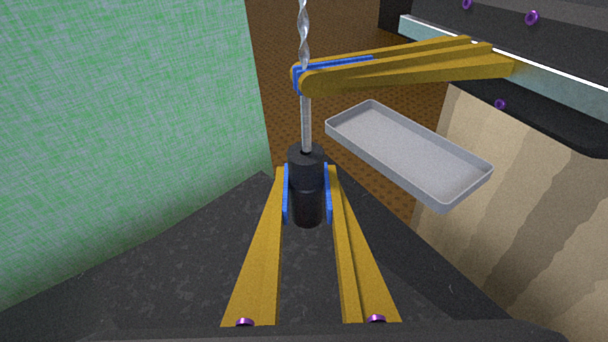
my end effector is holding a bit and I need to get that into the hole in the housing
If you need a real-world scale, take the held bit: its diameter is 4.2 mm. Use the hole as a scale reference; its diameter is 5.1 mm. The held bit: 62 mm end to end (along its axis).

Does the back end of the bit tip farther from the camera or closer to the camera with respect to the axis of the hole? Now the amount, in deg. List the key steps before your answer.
If it were straight, the bit would be seen about 50° from end-on
It's seen about 57° from end-on
Its back end leans 57 - 50 = 7° farther from the camera, so its leading end points closer to the camera
Final answer: 7° farther
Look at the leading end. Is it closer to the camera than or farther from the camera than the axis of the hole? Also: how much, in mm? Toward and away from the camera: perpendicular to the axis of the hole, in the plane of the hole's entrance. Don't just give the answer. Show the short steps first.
Leading end at (306, 150), hole at (305, 151)
Gap along the axis ≈ 1.6 mm
Pushed straight in, it lands at (307, 153)
Its miss has a component of 1.2 px closer to the camera
Scale that way ≈ 1.43 px/mm
Offset = 1.2 / 1.43 = 0.8 mm
Final answer: 0.8 mm closer
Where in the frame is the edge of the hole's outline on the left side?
(299, 152)
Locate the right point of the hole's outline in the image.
(311, 151)
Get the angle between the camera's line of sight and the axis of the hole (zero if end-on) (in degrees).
50
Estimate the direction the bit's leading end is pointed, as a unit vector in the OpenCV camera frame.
[0.03, 0.80, 0.60]
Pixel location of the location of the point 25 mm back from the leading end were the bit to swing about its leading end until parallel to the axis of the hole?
(305, 100)
